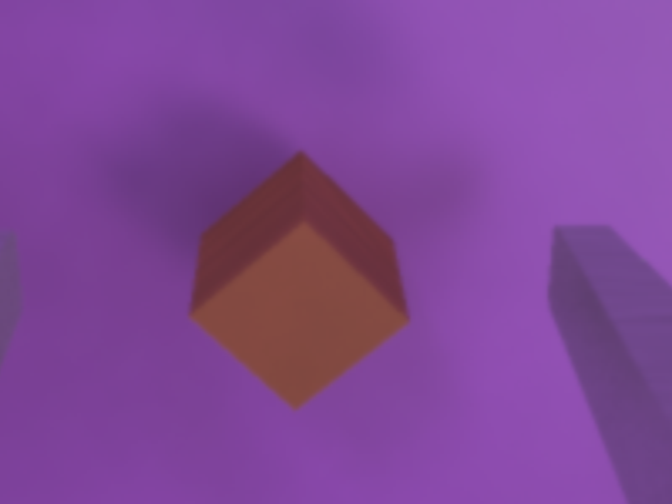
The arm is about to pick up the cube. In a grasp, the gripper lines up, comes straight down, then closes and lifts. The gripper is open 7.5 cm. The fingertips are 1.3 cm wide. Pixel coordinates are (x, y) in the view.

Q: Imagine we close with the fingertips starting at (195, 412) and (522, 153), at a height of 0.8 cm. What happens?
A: It's held firmly, and lifts cleanly.
